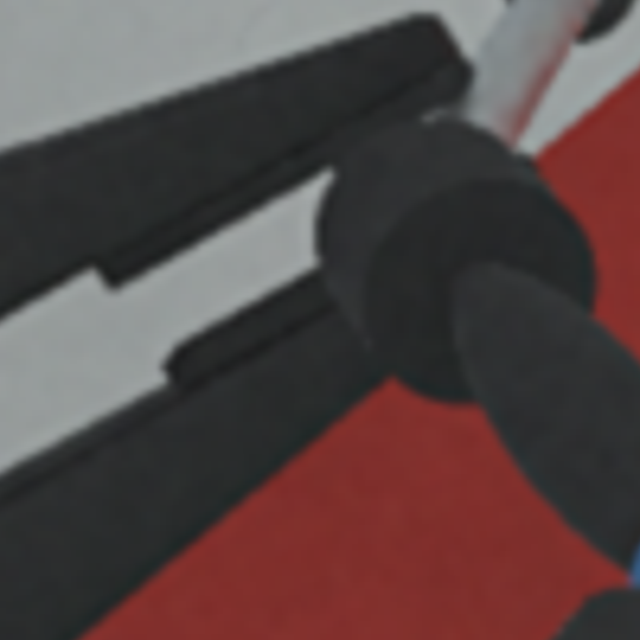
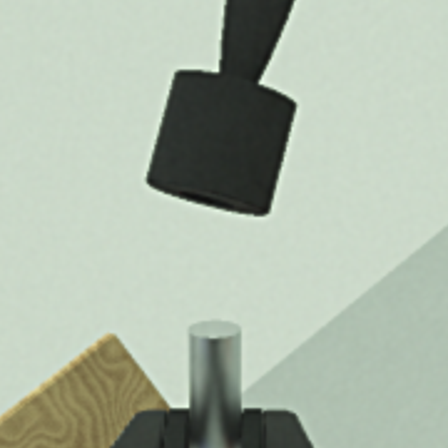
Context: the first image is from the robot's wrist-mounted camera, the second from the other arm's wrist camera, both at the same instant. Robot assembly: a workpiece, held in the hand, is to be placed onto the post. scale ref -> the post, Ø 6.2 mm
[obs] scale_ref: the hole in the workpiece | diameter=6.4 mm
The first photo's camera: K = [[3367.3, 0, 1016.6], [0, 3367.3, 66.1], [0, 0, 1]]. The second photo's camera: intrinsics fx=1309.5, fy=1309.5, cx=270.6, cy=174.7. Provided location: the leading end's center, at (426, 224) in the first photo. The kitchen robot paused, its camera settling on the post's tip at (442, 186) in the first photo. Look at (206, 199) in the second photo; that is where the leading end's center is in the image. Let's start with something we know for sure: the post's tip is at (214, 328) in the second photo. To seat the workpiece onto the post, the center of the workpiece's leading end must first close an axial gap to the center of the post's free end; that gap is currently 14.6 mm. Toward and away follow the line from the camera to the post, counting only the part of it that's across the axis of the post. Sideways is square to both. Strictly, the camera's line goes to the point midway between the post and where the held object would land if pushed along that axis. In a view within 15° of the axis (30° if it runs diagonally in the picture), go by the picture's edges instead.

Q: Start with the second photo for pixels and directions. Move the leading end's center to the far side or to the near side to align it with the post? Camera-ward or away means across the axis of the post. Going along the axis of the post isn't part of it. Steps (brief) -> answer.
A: The second photo: leading end at (206, 199), post at (214, 328)
The first photo: leading end at (426, 224), post at (442, 186)
Let g be the gap along the axis, d the offset away from the second photo's camera, and s the offset to the right in the second photo
s ≈ -0.7 mm
In the second photo it looks 14.6 mm out along the axis: 0.94 g + 0.33 d = 14.6
In the first photo it looks 2.7 mm out along the axis: 0.34 g - 0.85 d + 0.4 s = 2.7
Solving: g = 14.7 mm, d = 2.4 mm
Answer: Near side
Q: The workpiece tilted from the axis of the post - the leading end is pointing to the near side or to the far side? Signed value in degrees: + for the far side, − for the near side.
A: -20
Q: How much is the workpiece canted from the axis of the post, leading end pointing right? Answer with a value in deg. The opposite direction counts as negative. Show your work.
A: Leading end at (206, 199)
20 mm back along its center line: (250, 33)
If it were straight, that would be at (204, 23)
The difference has a component of 46.6 px right
At about 8.85 px/mm, that's 46.6 / 8.85 = 5.3 mm
Its rear end leans asin(5.3 / 20) = 15° that way, so its leading end points left
Answer: -15
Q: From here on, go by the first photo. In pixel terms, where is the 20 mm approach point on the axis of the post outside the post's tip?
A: (385, 280)
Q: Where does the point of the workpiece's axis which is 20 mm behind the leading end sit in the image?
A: (513, 333)
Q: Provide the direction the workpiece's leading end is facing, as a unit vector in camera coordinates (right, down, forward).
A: [-0.41, -0.28, 0.87]
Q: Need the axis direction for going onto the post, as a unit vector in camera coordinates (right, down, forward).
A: [0.02, -0.26, 0.97]
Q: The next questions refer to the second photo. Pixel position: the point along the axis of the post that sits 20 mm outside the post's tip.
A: (212, 157)
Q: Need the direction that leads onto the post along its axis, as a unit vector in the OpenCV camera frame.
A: [0.00, 0.98, 0.22]
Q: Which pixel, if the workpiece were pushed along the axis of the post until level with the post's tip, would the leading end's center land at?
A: (208, 322)
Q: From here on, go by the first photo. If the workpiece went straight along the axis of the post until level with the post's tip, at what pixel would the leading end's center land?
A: (465, 159)
